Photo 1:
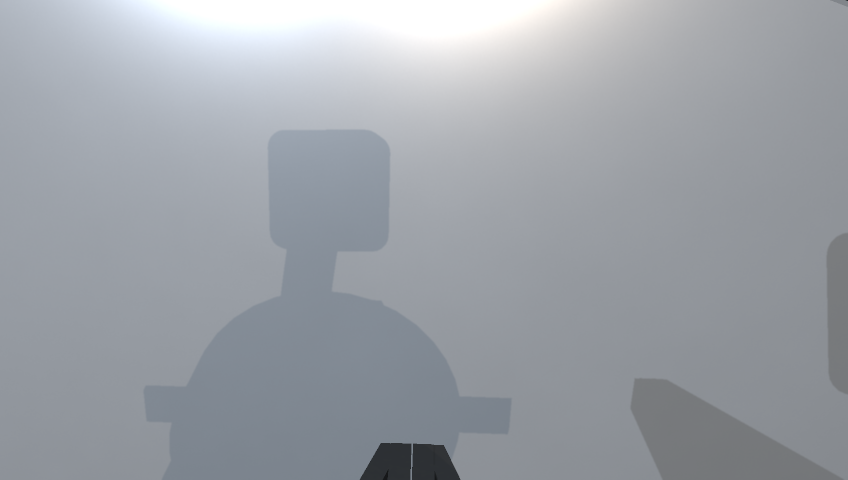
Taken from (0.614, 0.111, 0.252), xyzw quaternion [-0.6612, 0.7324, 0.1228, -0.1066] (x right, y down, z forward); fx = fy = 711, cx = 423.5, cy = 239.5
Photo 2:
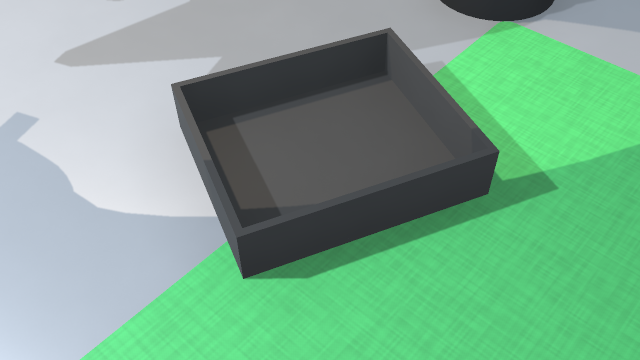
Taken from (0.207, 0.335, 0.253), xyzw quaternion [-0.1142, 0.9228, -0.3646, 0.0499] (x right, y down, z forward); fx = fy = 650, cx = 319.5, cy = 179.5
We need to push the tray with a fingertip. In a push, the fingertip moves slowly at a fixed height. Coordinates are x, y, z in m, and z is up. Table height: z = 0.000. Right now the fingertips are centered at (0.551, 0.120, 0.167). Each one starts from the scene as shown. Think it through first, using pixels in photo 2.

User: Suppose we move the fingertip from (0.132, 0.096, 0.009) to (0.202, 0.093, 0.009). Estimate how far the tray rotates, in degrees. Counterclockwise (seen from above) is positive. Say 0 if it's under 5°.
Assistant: Center of mass: (326, 145)
Path: (589, 202) to (449, 173)
Looking along the push, its line passes 0.001 m left of the center of mass.
That leaves almost no lever to turn it.
Answer: 0

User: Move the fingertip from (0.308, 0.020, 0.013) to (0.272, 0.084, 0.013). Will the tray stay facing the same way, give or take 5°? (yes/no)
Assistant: Center of mass: (326, 145)
Path: (291, 55) to (322, 133)
The line of the push goes through the center of mass.
That leaves almost no lever to turn it.
Answer: yes
